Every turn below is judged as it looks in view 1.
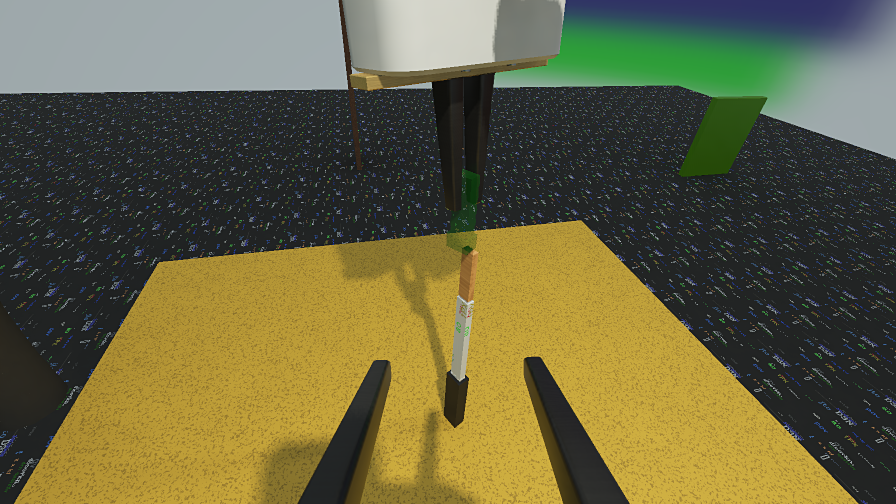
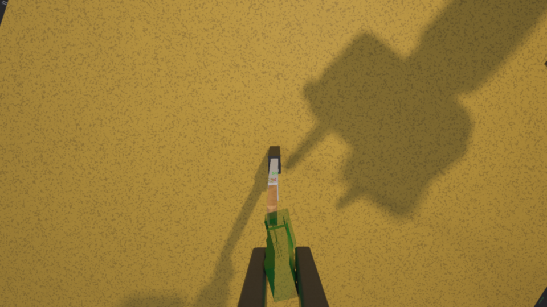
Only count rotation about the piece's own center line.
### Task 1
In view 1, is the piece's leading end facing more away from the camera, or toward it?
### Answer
Away
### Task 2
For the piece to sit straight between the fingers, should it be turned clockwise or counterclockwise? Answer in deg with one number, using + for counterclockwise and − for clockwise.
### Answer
-13
